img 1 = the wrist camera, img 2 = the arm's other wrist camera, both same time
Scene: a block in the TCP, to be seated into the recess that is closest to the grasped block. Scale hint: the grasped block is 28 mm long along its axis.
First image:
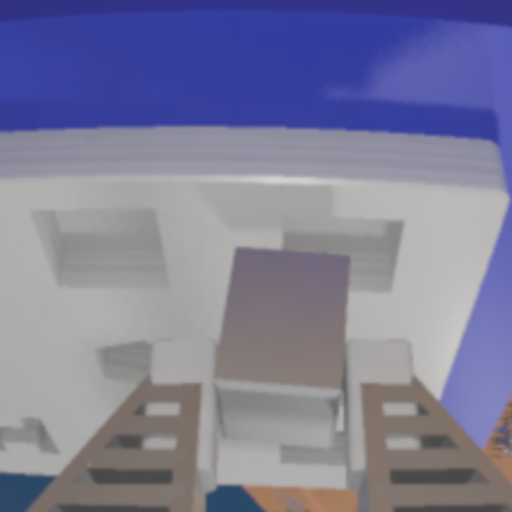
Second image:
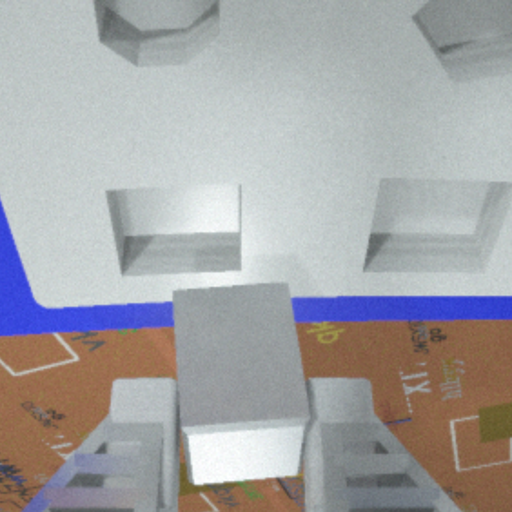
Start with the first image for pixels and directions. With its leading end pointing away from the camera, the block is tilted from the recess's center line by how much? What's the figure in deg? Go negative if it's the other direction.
0

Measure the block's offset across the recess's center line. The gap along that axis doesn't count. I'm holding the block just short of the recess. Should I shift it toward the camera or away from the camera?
I should shift it away from the camera.

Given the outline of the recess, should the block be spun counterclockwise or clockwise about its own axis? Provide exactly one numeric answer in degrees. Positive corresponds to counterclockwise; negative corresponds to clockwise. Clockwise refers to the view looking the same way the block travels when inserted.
0

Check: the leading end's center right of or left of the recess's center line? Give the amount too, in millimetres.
Left, 8.7 mm

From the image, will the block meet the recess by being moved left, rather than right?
No

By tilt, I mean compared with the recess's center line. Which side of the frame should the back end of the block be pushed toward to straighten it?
Right

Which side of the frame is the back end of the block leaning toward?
Left
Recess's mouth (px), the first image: (340, 256)
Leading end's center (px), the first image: (292, 281)
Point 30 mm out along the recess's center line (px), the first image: (339, 390)
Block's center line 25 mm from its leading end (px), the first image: (278, 405)
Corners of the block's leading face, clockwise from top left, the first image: (241, 246), (344, 254), (338, 313), (245, 306)
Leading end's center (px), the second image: (230, 316)
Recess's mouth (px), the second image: (177, 232)
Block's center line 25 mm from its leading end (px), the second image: (244, 442)
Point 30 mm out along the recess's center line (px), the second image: (176, 373)
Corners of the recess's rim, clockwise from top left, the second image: (105, 190), (241, 183), (241, 271), (121, 276)
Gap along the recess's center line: 13.0 mm
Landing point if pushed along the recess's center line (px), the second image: (228, 261)
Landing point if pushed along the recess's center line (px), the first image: (294, 226)

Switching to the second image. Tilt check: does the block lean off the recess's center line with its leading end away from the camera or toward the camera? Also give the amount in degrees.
0 deg

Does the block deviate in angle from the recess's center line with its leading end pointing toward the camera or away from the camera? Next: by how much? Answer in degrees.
0 deg

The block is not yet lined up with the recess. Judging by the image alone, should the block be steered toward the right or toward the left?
Toward the left
